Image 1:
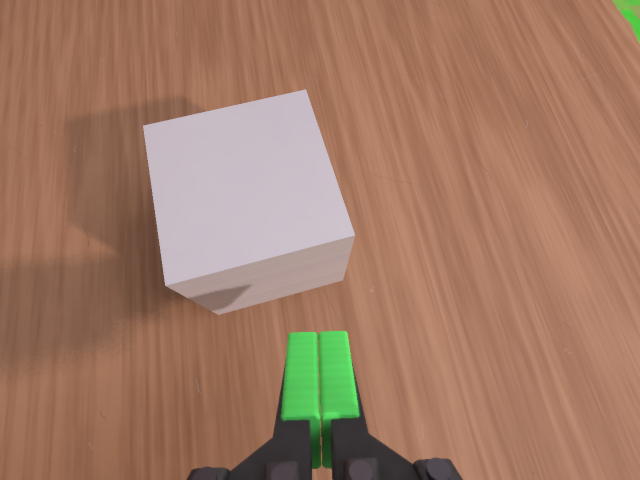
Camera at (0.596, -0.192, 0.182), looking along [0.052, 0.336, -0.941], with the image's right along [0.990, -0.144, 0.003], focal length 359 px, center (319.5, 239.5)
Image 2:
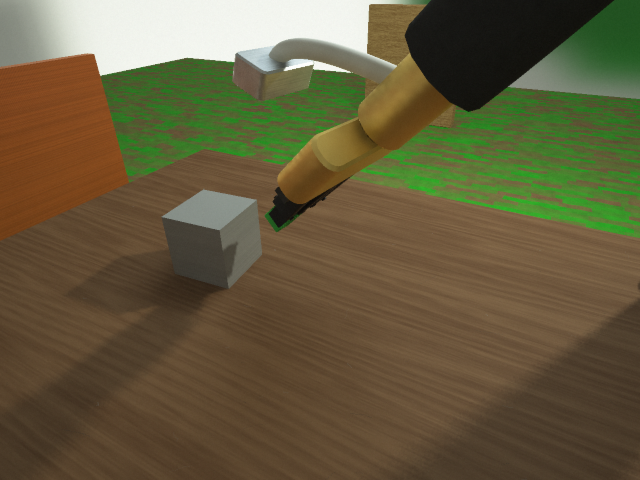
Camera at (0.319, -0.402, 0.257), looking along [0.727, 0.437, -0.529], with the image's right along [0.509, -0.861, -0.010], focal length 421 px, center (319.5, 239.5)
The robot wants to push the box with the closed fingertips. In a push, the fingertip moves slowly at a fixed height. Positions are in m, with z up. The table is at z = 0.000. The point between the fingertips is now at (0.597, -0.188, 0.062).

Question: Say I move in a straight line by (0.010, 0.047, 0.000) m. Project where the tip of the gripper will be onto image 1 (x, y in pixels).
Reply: (327, 218)

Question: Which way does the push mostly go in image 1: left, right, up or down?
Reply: up

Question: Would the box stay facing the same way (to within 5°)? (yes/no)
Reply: no
